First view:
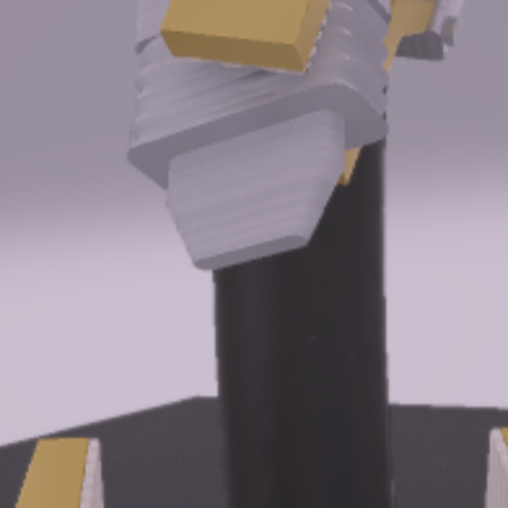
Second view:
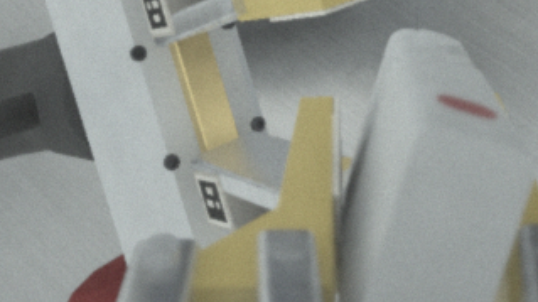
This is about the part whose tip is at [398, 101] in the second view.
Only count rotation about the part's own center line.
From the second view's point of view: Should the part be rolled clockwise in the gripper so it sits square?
No
